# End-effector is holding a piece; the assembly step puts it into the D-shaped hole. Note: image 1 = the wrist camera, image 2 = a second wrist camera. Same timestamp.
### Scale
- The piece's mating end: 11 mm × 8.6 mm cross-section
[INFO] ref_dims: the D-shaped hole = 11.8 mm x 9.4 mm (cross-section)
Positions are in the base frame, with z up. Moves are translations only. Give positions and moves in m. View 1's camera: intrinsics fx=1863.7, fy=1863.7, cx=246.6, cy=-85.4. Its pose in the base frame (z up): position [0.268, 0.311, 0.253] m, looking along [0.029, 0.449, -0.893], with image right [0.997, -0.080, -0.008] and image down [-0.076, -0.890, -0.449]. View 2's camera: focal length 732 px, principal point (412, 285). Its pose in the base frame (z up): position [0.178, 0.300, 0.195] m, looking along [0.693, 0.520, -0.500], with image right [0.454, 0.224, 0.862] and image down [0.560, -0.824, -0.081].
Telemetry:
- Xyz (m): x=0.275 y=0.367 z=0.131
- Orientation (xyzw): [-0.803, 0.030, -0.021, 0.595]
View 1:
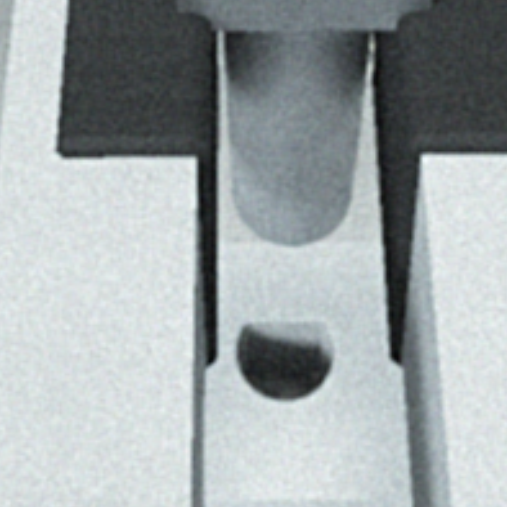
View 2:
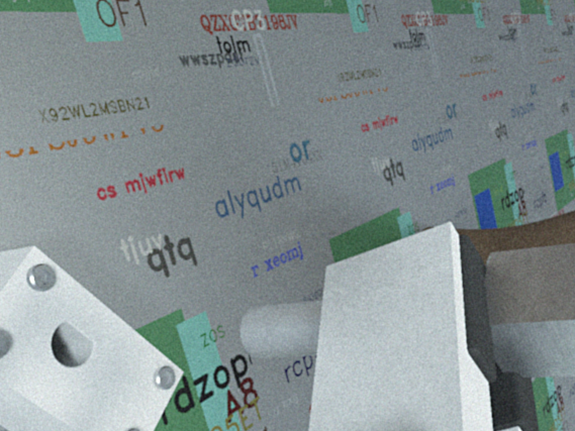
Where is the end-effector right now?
x=0.275 y=0.367 z=0.131
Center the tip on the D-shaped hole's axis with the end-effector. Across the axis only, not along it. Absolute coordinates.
x=0.275 y=0.367 z=0.131
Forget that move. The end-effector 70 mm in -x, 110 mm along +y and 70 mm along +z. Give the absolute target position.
x=0.205 y=0.477 z=0.201
